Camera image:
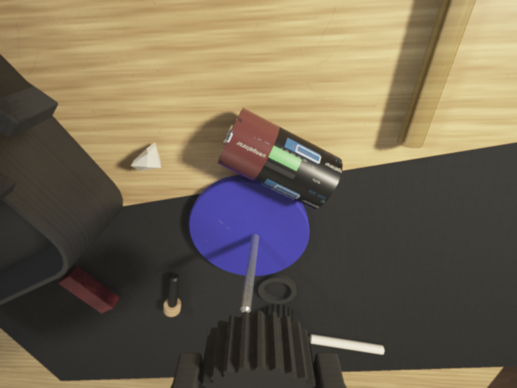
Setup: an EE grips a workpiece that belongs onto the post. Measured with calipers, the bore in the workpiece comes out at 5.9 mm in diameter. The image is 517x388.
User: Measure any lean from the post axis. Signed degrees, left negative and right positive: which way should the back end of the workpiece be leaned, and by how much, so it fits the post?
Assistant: -4°
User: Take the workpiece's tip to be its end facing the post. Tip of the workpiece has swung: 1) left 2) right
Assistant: 1
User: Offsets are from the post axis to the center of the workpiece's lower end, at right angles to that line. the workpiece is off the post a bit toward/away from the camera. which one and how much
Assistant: toward, 28.7 mm
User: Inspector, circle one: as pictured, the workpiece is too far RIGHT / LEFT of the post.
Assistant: Right
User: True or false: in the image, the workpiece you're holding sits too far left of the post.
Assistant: False
